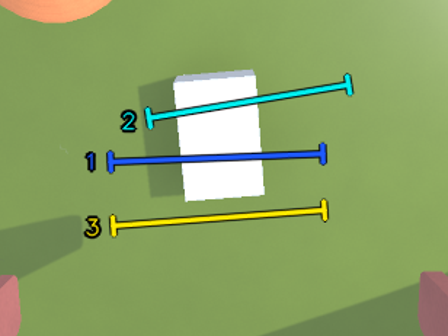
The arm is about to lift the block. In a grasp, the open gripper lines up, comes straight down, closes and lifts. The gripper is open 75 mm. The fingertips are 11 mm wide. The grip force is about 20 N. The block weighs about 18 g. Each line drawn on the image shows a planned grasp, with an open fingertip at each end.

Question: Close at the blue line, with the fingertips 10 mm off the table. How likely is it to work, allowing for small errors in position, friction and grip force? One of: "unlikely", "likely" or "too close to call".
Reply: likely
